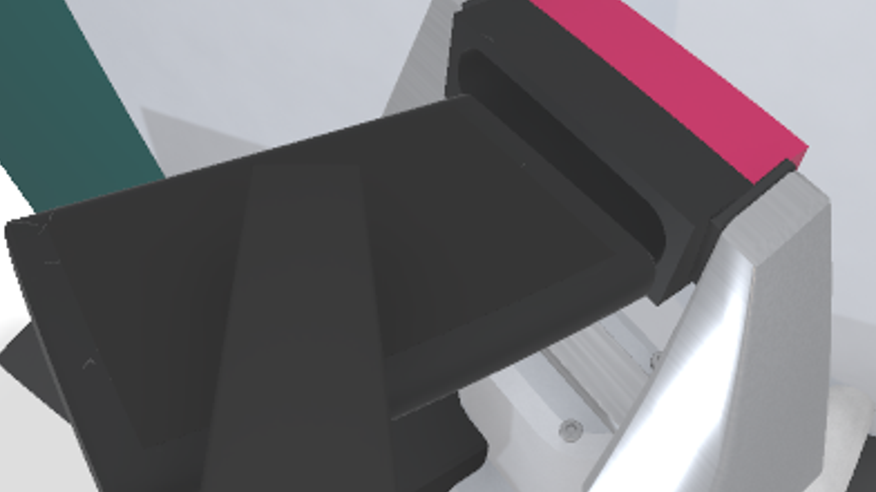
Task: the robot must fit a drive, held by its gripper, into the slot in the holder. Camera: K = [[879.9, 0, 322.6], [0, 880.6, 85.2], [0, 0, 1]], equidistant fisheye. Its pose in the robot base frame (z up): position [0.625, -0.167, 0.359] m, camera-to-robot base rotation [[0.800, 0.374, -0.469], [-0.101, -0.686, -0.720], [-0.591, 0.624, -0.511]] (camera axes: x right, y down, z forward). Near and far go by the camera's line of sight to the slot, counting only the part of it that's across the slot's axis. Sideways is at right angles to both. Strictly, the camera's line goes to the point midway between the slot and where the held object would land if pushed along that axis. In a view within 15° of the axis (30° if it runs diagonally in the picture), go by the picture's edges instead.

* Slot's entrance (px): (552, 152)
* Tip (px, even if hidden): (550, 186)
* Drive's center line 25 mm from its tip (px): (399, 243)
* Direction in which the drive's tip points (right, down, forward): [0.88, -0.22, 0.43]
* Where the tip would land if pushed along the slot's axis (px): (589, 165)
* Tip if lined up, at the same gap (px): (514, 171)
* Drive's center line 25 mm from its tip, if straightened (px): (401, 263)
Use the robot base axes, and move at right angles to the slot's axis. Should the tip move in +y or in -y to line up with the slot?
-y
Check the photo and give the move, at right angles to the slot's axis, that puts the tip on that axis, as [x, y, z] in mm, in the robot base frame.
[-6.7, -3.6, -2.3]
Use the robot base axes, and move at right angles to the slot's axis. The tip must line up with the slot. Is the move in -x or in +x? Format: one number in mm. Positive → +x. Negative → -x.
-6.7
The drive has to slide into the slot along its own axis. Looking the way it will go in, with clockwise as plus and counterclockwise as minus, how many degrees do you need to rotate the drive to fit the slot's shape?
+5°
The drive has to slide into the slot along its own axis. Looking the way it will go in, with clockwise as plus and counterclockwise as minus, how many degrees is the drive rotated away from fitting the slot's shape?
-5°
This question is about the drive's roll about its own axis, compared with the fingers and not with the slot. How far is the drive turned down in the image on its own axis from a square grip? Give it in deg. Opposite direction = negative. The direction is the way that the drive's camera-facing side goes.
-5
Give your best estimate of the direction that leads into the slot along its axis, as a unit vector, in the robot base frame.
[0.38, -0.13, -0.91]
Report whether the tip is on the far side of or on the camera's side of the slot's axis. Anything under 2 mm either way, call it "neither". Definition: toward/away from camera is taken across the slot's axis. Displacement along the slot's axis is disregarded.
Camera's side
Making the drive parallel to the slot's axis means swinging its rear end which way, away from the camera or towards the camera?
Away
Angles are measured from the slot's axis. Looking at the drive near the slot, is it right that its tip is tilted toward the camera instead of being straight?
No
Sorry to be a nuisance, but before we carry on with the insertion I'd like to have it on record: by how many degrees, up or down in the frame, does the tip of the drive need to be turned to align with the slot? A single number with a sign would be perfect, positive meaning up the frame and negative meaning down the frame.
+5°
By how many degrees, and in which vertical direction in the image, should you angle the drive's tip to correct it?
5° up
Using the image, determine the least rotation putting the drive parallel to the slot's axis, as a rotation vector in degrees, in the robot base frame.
[6, 3, 2]
